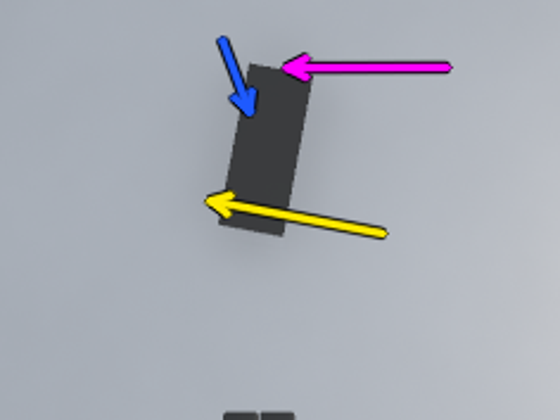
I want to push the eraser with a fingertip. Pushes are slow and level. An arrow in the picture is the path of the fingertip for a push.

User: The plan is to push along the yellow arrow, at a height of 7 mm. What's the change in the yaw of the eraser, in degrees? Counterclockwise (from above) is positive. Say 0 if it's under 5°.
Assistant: -47

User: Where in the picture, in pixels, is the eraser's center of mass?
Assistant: (265, 150)

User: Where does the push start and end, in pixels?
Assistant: From (383, 233) to (210, 200)
